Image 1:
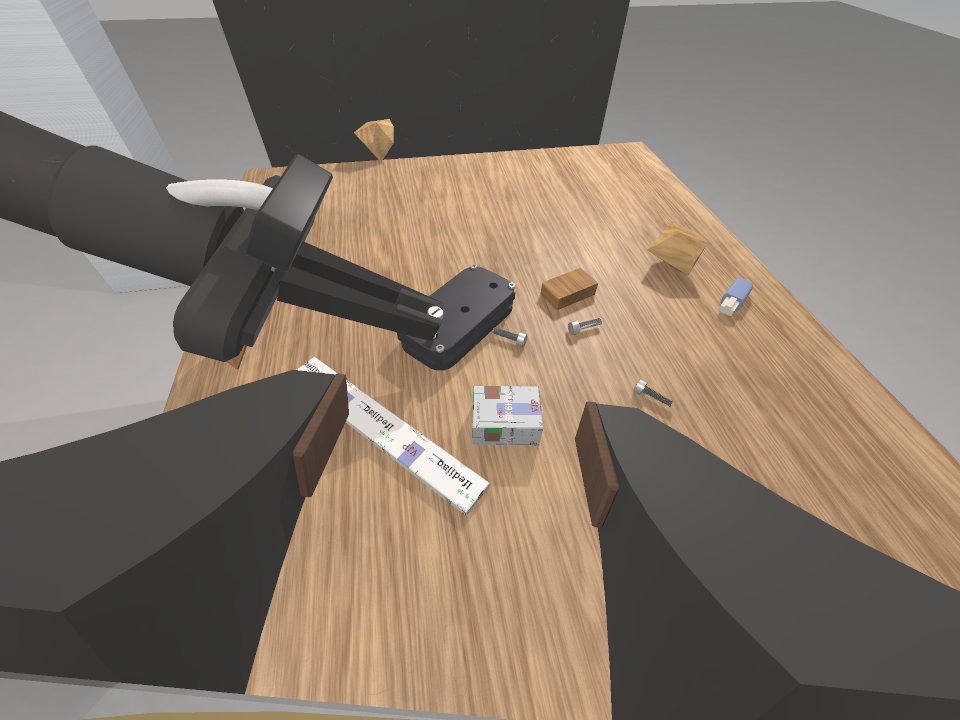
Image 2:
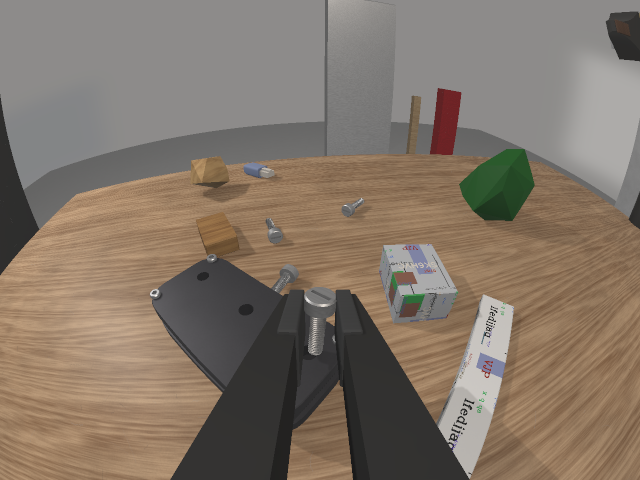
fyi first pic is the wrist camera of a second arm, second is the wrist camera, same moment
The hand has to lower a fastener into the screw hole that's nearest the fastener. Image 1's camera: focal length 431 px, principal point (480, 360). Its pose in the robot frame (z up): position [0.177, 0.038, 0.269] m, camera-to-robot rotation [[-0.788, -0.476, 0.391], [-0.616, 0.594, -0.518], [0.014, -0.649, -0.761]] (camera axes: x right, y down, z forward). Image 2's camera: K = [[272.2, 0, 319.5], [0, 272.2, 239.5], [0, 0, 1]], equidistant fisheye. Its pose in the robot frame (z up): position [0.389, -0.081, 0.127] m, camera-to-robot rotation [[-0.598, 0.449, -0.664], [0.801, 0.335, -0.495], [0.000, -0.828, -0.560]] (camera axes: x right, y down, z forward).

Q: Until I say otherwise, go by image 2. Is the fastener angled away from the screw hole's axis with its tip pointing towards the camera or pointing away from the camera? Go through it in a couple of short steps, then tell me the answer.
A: Tip at (315, 350)
20 mm back along its center line: (319, 313)
If it were straight, that would be at (314, 319)
The difference has a component of 7.2 px away from the camera
At about 2.15 px/mm, that's 7.2 / 2.15 = 3.3 mm
Its top leans asin(3.3 / 20) = 9° that way, so its tip points towards the camera
So: towards

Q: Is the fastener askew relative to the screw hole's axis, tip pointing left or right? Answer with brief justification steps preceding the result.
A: Tip at (315, 350)
20 mm back along its center line: (319, 313)
If it were straight, that would be at (314, 319)
The difference has a component of 5.1 px right
At about 2.83 px/mm, that's 5.1 / 2.83 = 1.8 mm
Its top leans asin(1.8 / 20) = 5° that way, so its tip points left
So: left

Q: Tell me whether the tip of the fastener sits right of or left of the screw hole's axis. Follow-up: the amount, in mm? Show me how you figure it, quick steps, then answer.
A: Tip at (315, 350), screw hole at (308, 352)
Gap along the axis ≈ 2.7 mm
Pushed straight in, it lands at (315, 353)
Its miss has a component of 6.6 px right
Scale that way ≈ 2.44 px/mm
Offset = 6.6 / 2.44 = 2.7 mm
So: 2.7 mm right

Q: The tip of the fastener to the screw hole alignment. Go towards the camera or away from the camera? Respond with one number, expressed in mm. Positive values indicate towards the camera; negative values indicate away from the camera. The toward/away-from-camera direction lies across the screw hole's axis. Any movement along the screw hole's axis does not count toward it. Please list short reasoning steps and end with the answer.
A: Image 2: tip at (315, 350), screw hole at (308, 352)
Image 1: tip at (431, 336), screw hole at (433, 336)
Let g be the gap along the axis, d the offset away from image 2's camera, and s the offset to the right in image 2
s ≈ 2.7 mm
In image 2 it looks 0.7 mm out along the axis: 0.53 g + 0.84 d - 0.02 s = 0.7
In image 1 it looks 0.0 mm out along the axis: 0.69 g - 0.08 d - 0.72 s = 0.0
Solving: g = 2.7 mm, d = -0.8 mm
So: -0.8
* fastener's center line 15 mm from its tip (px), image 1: (433, 323)
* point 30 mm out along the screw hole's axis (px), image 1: (430, 306)
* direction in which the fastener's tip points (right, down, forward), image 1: [-0.18, 0.57, 0.80]
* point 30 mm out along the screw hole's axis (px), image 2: (305, 304)
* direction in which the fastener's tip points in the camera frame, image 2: [-0.08, 0.91, 0.41]
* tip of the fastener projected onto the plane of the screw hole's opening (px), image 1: (432, 338)

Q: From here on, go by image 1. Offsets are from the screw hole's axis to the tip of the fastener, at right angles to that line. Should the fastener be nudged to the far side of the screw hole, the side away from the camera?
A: Yes

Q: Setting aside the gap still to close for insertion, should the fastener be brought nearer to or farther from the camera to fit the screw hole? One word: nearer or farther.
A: farther

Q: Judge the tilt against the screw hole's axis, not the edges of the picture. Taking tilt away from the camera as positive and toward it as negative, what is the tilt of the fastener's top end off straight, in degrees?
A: -6°

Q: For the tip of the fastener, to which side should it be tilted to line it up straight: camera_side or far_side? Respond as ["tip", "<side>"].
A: ["tip", "camera_side"]
